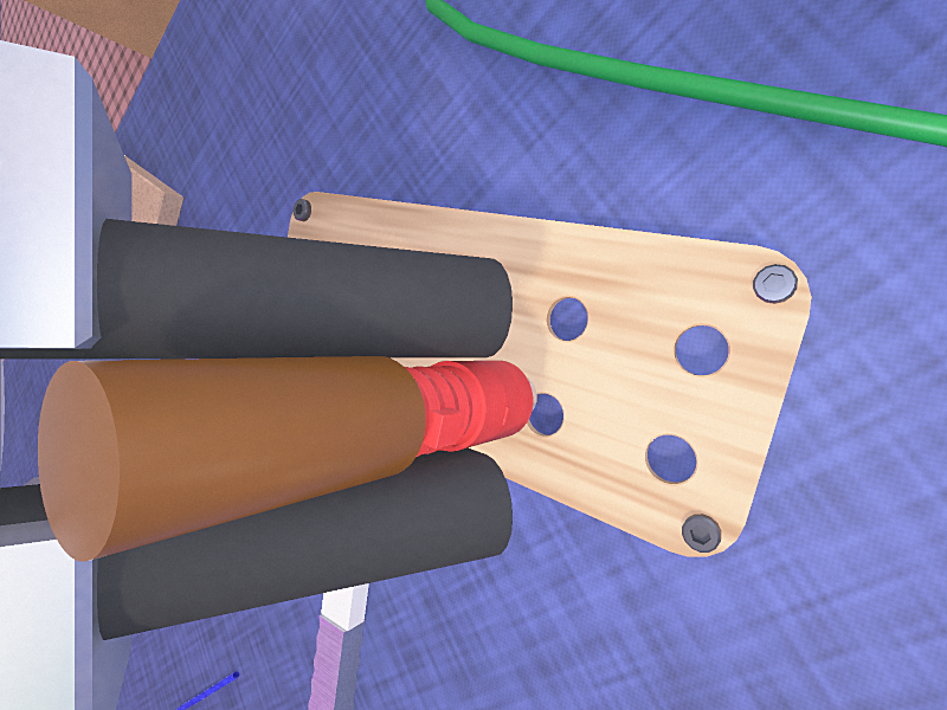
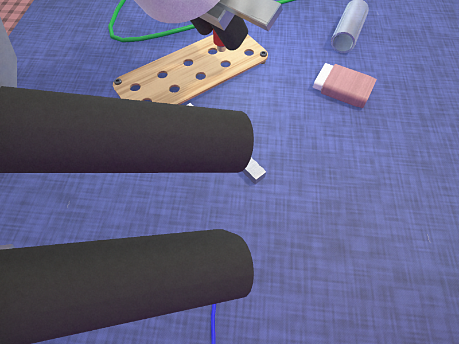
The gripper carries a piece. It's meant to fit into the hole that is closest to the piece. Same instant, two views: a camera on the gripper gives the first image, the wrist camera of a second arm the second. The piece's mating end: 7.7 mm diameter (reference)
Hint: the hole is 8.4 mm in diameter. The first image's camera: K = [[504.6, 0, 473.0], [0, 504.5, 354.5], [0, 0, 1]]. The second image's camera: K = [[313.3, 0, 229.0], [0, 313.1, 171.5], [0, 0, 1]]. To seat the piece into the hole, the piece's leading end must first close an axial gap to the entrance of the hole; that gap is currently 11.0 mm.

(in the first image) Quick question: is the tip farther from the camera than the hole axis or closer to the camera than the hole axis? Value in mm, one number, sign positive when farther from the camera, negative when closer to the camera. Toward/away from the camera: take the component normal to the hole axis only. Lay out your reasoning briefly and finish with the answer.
The first image: tip at (520, 395), hole at (542, 414)
The second image: tip at (221, 49), hole at (225, 63)
Let g be the gap along the axis, d the offset away from the first image's camera, and s the offset downward in the first image
s ≈ -4.3 mm
In the first image it looks 3.0 mm out along the axis: 0.44 g + 0.9 d + 0.04 s = 3.0
In the second image it looks 10.7 mm out along the axis: 0.76 g - 0.57 d - 0.31 s = 10.7
Solving: g = 11.0 mm, d = -1.8 mm
Answer: -1.8

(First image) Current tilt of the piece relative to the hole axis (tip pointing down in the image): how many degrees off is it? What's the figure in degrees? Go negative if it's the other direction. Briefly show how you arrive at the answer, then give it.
Tip at (520, 395)
50 mm back along its center line: (274, 431)
If it were straight, that would be at (274, 431)
The difference has a component of 0.0 px up in the image
At about 10.6 px/mm, that's 0.0 / 10.6 = 0.0 mm
Its rear end leans asin(0.0 / 50) = 0° that way
Answer: 0
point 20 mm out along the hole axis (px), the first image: (490, 427)
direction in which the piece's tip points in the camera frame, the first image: [0.54, 0.00, 0.84]
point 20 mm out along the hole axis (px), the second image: (225, 42)
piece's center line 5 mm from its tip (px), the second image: (221, 44)
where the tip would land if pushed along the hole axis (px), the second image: (222, 60)
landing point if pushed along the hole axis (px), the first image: (546, 391)
